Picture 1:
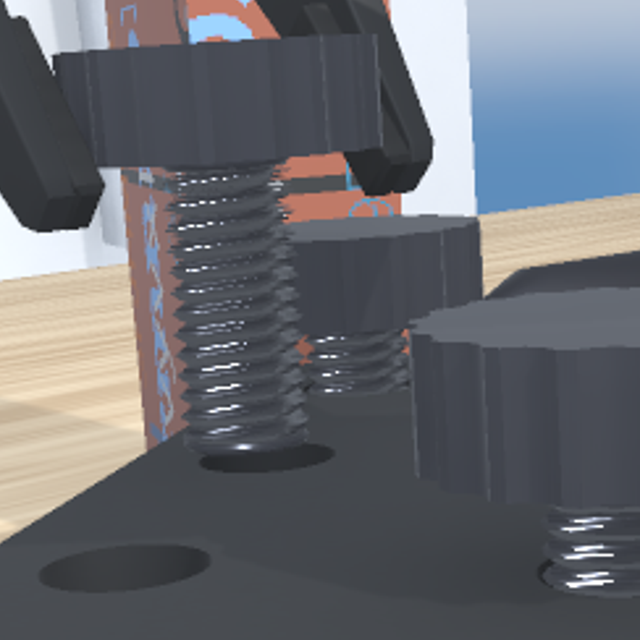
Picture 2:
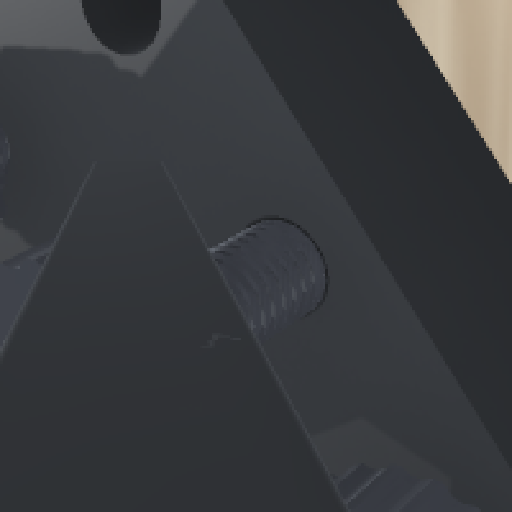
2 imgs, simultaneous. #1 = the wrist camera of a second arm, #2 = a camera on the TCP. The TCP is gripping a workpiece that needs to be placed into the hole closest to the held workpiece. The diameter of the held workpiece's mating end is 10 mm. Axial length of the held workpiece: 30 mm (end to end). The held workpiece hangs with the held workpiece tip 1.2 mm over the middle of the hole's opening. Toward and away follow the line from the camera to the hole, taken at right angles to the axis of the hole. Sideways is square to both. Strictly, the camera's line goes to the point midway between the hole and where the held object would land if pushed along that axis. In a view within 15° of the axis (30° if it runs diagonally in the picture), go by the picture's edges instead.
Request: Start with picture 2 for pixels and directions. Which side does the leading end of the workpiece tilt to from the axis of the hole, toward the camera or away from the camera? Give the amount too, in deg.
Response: 0.0 deg

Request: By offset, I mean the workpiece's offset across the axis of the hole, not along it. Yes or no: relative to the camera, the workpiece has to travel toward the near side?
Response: No

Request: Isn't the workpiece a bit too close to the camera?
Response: Yes
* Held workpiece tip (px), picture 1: [247, 443]
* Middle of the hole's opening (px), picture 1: [267, 457]
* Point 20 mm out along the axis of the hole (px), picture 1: [247, 198]
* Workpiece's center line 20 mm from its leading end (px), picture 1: [226, 184]
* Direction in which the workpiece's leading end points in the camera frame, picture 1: [0.06, 0.97, 0.23]
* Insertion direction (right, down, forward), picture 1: [0.06, 0.97, 0.23]
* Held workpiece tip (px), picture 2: [284, 266]
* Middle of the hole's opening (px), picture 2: [281, 268]
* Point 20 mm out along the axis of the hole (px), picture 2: [147, 350]
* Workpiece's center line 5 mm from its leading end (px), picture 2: [253, 285]
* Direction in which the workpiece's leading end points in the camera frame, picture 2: [0.67, -0.35, 0.66]
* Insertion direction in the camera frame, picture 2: [0.67, -0.35, 0.66]
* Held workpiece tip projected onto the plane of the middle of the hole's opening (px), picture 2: [291, 262]
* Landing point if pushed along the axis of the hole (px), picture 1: [248, 457]

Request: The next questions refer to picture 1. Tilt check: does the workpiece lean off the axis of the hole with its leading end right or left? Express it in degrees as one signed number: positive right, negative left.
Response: 0.0

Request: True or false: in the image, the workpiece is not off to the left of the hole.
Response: False

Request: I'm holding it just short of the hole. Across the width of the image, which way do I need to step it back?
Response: To the right.
